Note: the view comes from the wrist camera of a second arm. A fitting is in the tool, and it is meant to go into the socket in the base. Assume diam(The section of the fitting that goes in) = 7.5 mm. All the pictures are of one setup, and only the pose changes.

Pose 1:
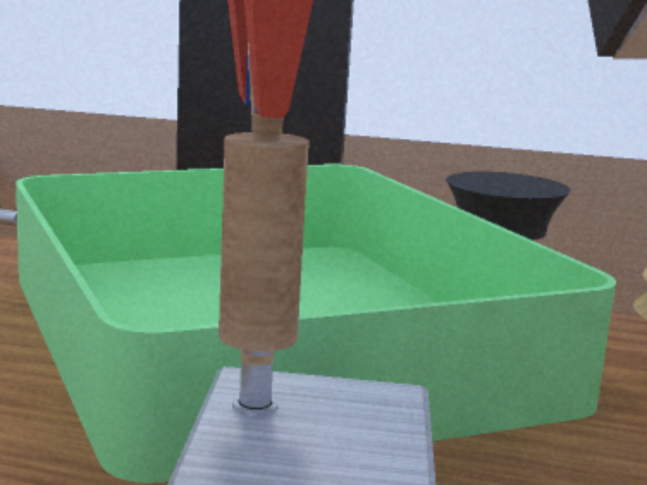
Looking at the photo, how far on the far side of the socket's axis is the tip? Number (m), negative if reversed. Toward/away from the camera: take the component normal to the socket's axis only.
0.0000

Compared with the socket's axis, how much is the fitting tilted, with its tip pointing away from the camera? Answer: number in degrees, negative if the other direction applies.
0

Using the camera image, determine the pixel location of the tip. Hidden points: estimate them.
(255,401)

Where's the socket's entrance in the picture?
(255,401)

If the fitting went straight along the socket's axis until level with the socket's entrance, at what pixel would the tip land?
(255,401)

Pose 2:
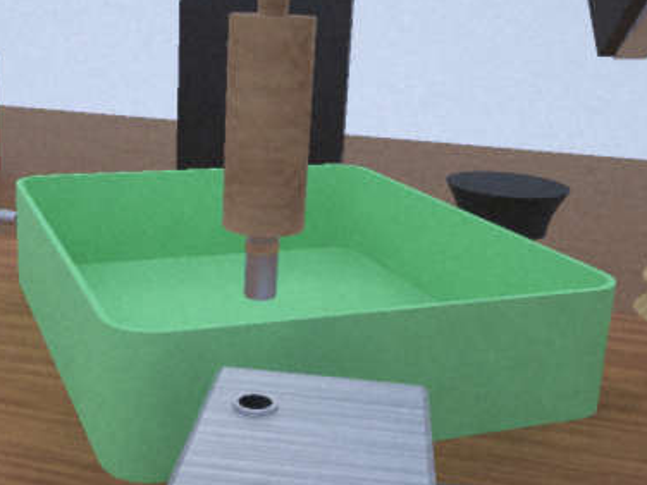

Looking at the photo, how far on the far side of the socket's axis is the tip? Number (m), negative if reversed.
0.0000

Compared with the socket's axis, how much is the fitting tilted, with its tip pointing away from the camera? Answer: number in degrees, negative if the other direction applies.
0

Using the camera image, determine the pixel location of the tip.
(260,295)

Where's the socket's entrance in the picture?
(255,401)

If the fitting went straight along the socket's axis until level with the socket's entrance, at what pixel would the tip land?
(255,401)

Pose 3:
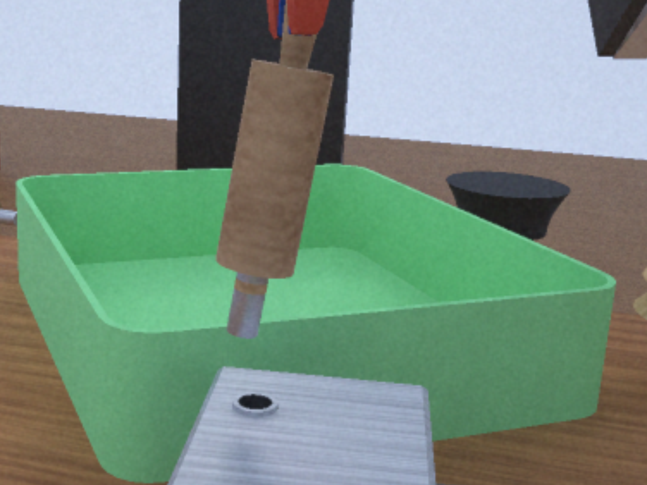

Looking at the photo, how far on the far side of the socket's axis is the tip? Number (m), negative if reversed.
0.0029

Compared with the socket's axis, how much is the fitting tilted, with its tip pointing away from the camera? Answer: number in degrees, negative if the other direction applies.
-4

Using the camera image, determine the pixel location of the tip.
(241,332)

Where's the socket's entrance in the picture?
(255,401)

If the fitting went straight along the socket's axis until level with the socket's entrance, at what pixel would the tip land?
(239,395)

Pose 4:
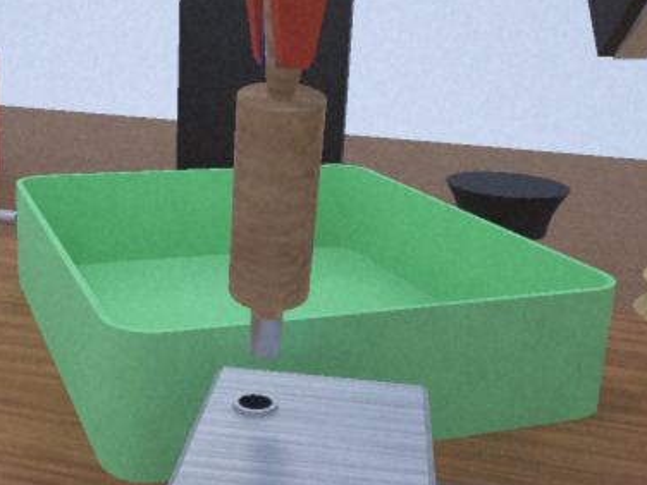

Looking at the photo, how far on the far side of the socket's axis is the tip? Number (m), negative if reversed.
0.0019

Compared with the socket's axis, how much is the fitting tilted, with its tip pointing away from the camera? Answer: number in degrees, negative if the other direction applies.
12

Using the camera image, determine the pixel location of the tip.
(264,350)

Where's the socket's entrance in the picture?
(255,401)

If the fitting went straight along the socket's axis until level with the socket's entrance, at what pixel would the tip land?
(262,398)
